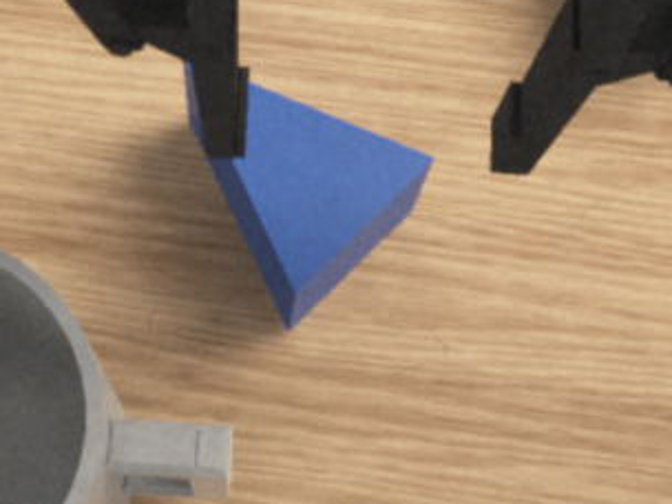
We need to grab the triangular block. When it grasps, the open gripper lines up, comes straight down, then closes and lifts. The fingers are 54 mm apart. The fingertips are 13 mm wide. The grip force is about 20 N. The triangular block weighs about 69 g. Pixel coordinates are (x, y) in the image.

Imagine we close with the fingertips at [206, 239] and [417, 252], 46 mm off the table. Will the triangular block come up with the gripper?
No.
